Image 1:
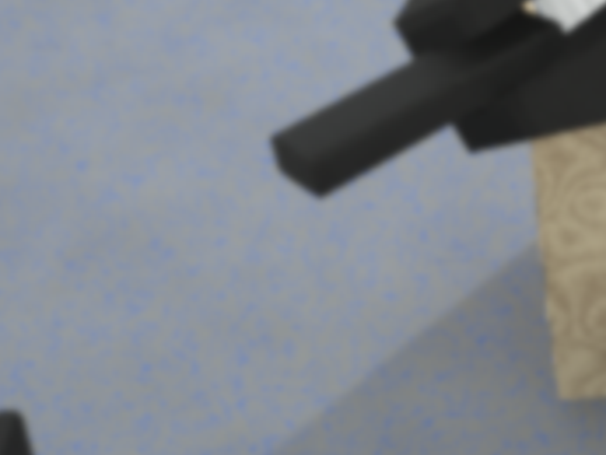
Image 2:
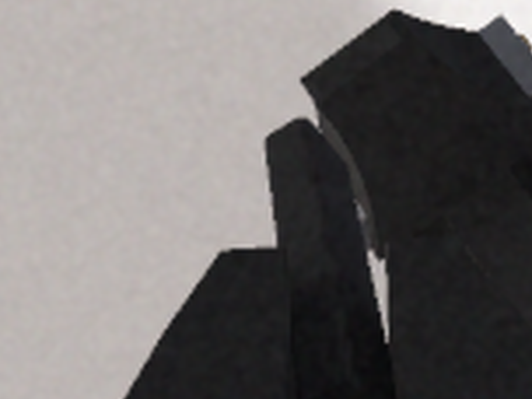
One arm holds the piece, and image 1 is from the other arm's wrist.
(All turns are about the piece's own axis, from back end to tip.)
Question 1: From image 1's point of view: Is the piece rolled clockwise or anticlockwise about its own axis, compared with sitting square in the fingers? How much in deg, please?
clockwise, 29°
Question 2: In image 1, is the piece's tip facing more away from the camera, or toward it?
toward
